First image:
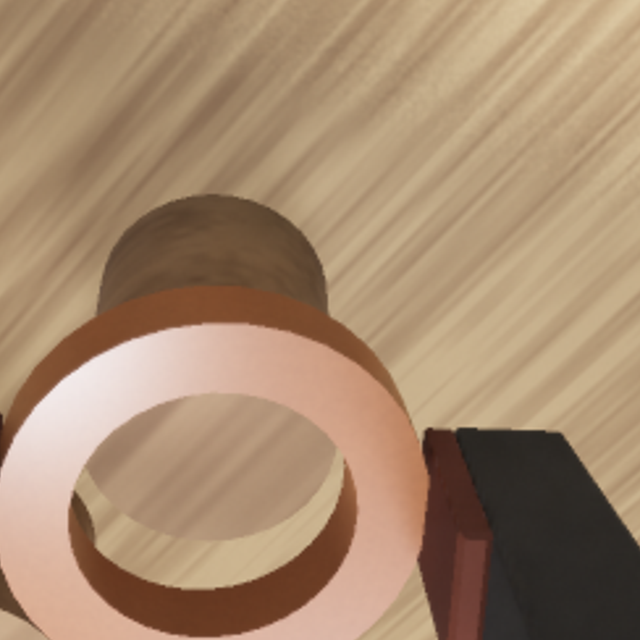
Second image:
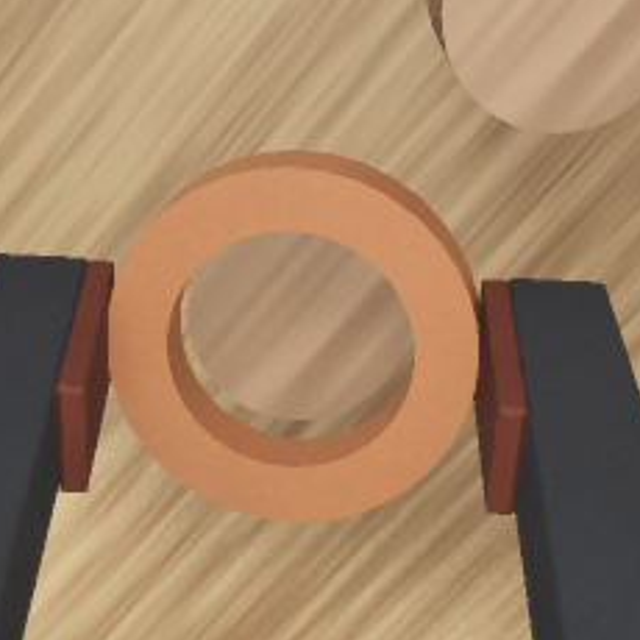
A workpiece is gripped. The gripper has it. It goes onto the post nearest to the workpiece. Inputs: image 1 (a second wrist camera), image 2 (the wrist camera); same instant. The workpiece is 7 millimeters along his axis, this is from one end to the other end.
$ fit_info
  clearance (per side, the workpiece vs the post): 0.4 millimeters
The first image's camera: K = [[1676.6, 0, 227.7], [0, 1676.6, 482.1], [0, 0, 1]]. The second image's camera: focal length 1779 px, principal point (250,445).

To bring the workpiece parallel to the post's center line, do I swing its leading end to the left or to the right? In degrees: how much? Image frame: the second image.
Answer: 6 deg left
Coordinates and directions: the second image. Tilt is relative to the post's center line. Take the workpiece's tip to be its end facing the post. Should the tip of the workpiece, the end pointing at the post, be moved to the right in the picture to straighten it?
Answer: No
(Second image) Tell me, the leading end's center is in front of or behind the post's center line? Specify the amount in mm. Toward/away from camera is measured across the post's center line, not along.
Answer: 0.2 mm in front
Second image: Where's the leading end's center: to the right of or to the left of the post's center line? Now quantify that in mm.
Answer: 0.0 mm
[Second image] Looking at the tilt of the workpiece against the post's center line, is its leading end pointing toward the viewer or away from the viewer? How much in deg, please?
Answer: 3 deg toward
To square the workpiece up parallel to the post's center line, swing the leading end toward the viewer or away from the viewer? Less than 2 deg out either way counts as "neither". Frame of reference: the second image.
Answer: away
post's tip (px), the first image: (208,436)
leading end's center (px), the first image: (206,475)
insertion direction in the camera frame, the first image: [0.01, -0.57, 0.82]
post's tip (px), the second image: (299,313)
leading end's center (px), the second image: (298,327)
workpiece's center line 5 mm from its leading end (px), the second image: (292,344)
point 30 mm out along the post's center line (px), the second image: (295,409)
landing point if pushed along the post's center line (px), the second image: (299,312)
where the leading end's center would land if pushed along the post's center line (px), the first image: (208,438)
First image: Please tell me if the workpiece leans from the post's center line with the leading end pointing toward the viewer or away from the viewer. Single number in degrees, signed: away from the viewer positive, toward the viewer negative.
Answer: 3
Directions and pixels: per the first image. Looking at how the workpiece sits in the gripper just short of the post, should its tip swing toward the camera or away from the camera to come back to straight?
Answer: Its tip should swing 3° toward the camera.
